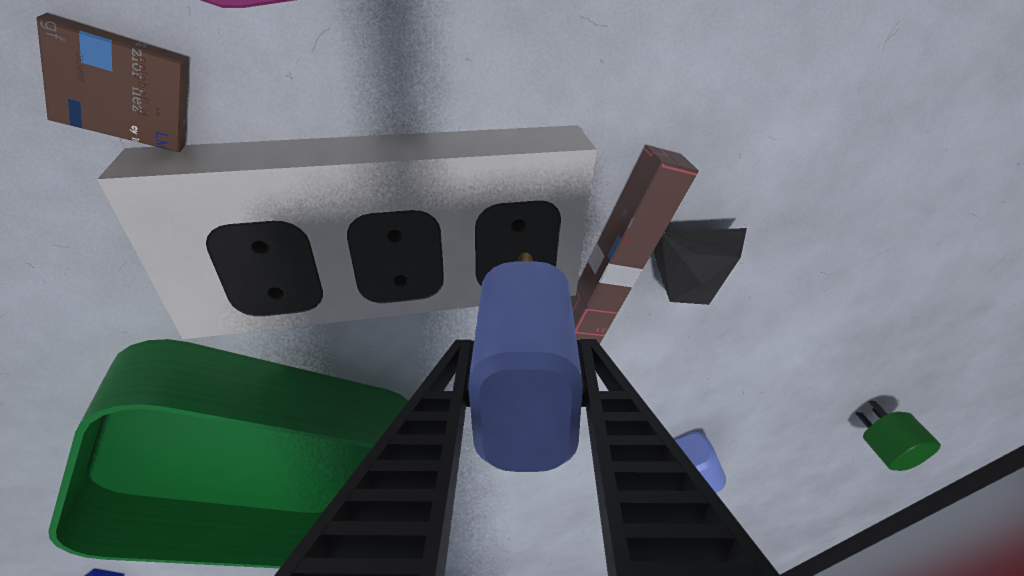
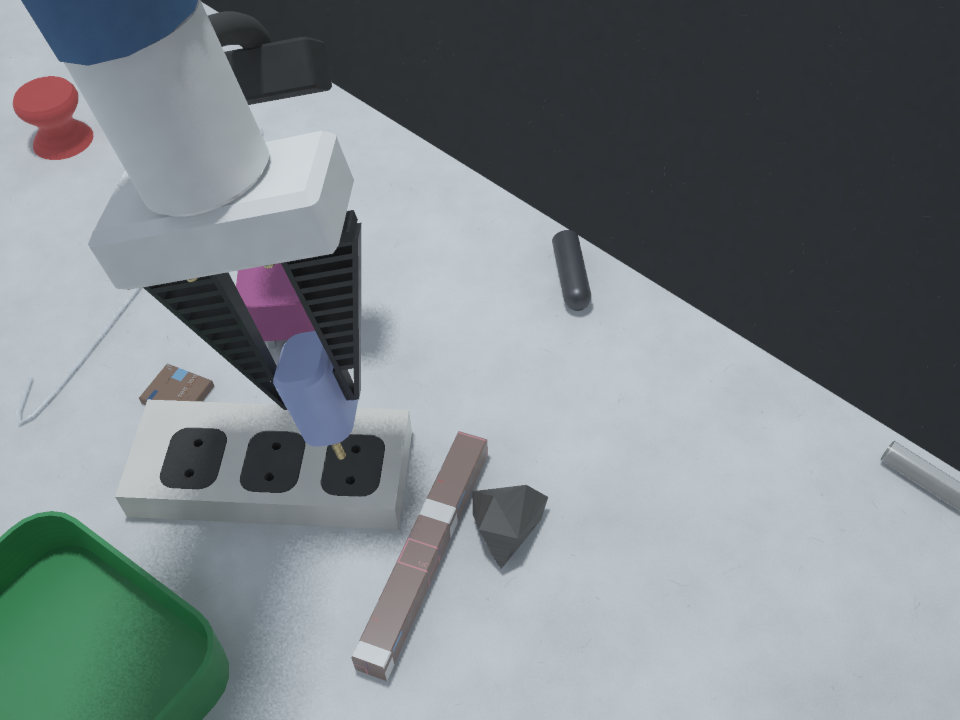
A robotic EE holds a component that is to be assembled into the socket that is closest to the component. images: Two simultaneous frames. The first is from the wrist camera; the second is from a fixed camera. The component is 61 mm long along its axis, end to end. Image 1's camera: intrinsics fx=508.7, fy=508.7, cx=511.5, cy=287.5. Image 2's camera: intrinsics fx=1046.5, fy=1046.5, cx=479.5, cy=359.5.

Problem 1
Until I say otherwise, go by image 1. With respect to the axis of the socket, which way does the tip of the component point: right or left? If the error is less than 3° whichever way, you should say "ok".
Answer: Right
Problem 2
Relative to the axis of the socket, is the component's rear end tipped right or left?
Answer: Left
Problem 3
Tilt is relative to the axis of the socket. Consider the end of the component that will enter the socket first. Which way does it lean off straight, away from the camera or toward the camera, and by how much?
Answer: Away from the camera, 11°
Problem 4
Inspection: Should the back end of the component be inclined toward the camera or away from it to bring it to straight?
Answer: The back end should be inclined 11° away from the camera.
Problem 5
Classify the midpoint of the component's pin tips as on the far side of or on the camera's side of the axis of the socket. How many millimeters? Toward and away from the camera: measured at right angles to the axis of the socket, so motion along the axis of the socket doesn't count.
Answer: 1 mm to the camera's side
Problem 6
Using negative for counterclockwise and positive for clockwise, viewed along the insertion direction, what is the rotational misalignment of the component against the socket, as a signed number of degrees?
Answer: -2°
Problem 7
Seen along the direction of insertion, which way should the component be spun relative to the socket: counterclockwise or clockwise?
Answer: It should be spun clockwise.
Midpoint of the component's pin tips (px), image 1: (525, 283)
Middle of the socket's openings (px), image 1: (517, 248)
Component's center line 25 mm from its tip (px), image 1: (525, 329)
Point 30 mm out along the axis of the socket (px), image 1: (537, 302)
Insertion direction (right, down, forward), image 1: [-0.20, -0.62, 0.75]
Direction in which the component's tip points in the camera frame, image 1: [0.02, -0.54, 0.84]
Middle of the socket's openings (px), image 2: (353, 464)
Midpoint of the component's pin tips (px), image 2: (344, 442)
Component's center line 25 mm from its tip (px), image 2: (327, 408)
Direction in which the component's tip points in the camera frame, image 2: [0.25, 0.71, 0.66]
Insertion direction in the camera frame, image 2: [0.03, 0.63, 0.78]
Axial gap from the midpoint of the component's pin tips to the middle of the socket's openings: 20 mm
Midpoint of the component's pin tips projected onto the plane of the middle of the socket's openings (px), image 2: (350, 464)
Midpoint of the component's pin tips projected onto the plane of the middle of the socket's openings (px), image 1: (513, 248)
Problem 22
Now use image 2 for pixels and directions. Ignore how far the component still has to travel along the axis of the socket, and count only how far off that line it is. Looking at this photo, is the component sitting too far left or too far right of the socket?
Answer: It's sitting too far left.
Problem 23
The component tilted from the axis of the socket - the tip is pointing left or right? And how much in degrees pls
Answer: 10° right
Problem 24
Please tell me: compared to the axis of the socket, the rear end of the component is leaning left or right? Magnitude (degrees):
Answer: 10° left
